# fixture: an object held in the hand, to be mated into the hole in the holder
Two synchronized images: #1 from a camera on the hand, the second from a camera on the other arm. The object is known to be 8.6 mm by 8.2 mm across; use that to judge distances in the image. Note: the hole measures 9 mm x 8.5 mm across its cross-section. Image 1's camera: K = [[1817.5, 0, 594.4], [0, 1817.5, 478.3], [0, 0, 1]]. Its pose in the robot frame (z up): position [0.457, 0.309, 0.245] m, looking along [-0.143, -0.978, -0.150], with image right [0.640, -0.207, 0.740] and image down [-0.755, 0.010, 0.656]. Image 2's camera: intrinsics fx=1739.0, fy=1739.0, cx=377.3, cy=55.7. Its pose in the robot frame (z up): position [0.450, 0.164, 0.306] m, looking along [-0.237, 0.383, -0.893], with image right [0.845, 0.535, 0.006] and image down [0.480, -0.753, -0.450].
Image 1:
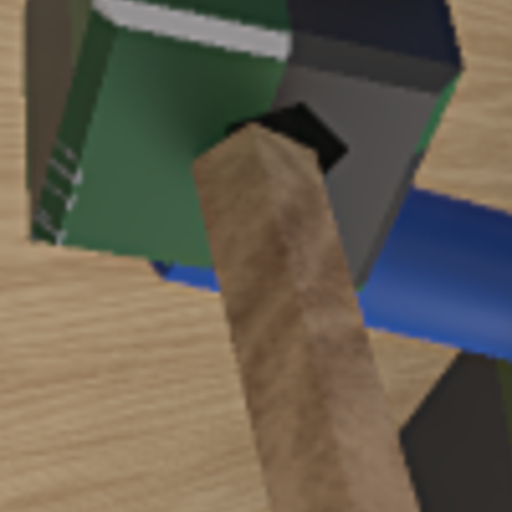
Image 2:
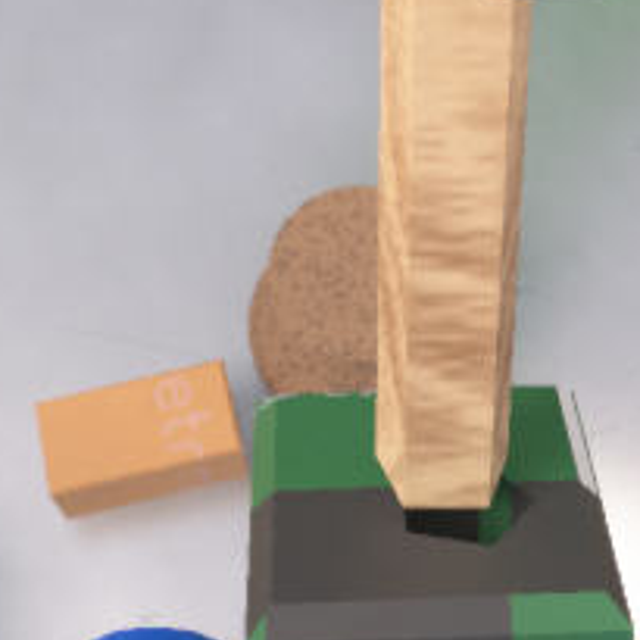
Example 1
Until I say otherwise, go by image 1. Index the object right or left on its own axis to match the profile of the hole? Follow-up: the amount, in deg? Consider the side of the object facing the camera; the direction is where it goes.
right, 17°
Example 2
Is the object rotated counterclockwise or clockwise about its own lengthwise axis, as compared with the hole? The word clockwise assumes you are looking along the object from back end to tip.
counterclockwise
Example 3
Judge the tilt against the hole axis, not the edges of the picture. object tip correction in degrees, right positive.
5
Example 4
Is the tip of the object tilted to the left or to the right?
The tip is tilted to the left.
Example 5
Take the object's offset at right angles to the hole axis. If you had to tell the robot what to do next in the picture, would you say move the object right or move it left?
I'd say move it right.
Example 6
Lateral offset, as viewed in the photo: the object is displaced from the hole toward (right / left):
Left
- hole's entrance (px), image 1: (282, 153)
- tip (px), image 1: (252, 170)
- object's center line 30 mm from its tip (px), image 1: (339, 502)
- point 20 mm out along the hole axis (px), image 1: (314, 363)
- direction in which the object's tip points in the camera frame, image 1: [-0.28, -0.77, 0.57]
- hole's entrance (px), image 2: (463, 502)
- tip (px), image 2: (443, 471)
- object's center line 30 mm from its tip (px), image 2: (456, 55)
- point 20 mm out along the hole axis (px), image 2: (464, 223)
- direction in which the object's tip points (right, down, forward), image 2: [-0.01, 0.90, 0.44]
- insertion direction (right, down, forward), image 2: [0.02, 0.93, 0.37]
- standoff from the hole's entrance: 1.0 mm
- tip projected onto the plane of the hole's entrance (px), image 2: (443, 485)
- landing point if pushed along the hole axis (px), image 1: (251, 160)
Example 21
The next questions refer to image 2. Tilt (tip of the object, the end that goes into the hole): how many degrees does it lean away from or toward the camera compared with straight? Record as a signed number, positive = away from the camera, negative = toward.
4°
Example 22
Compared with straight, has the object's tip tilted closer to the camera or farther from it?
Farther from the camera.
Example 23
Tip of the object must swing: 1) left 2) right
2
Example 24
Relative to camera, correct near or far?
Near
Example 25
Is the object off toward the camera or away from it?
away
